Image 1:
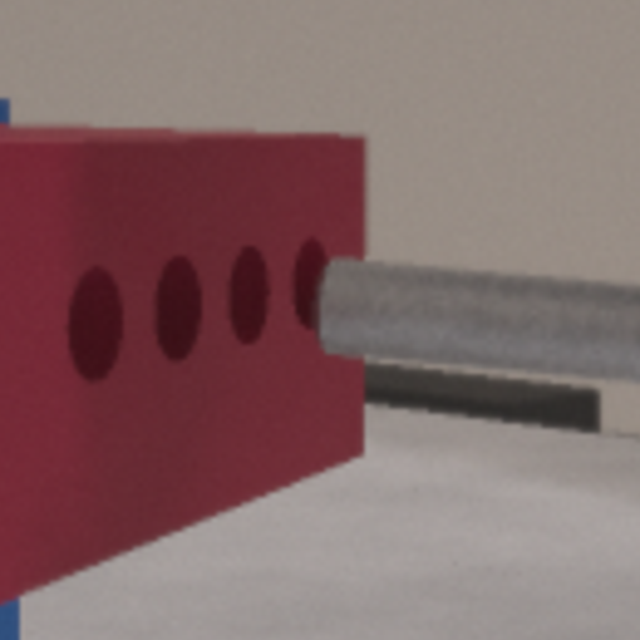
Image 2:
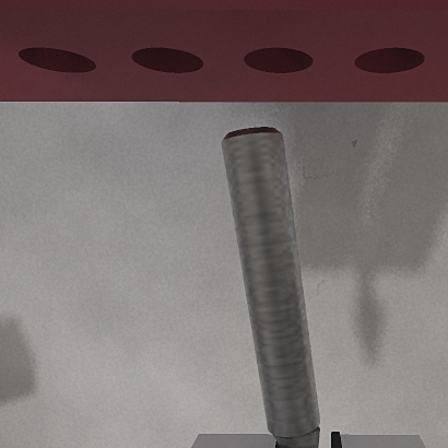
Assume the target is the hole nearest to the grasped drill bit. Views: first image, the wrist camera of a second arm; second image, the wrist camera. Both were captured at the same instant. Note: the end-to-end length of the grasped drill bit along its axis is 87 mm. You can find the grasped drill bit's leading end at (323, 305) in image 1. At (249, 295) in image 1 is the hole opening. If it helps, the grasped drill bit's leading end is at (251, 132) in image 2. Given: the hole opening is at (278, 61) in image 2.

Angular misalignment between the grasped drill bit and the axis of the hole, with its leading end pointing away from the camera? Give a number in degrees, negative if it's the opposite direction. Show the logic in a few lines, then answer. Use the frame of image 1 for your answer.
If it were straight, the grasped drill bit would be seen about 68° from end-on
It's seen about 76° from end-on
Its tail end leans 76 - 68 = 8° further from the camera, so its leading end points nearer to the camera
=> -8
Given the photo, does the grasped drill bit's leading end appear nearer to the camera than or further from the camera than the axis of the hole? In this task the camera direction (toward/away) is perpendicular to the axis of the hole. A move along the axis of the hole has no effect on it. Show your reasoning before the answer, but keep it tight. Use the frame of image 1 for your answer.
Image 1: leading end at (323, 305), hole at (249, 295)
Image 2: leading end at (251, 132), hole at (278, 61)
Let g be the gap along the axis, d the offset away from image 1's camera, and s the offset downward in image 1
s ≈ 0.5 mm
In image 1 it looks 5.7 mm out along the axis: 0.91 g + 0.41 d = 5.7
In image 2 it looks -3.3 mm across the axis (right is positive): 1.0 d - 0.04 s = -3.3
Solving: g = 7.7 mm, d = -3.3 mm
=> nearer
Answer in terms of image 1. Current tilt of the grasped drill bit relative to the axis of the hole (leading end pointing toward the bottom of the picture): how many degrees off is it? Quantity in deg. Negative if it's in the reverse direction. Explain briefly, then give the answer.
Leading end at (323, 305)
20 mm back along its center line: (576, 328)
If it were straight, that would be at (570, 318)
The difference has a component of 9.5 px toward the bottom of the picture
At about 13.2 px/mm, that's 9.5 / 13.2 = 0.7 mm
Its tail end leans asin(0.7 / 20) = 2° that way, so its leading end points toward the top of the picture
=> -2
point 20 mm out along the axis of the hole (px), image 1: (486, 307)
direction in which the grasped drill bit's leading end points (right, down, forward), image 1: [-0.98, -0.10, 0.14]
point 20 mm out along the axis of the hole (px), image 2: (280, 236)
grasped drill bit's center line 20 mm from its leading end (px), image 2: (275, 295)
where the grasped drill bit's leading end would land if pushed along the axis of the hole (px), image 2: (249, 61)
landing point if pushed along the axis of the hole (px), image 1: (231, 300)
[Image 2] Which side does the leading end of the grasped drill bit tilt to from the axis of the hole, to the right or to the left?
left
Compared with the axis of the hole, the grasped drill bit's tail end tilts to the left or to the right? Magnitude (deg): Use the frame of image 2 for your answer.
right, 8°
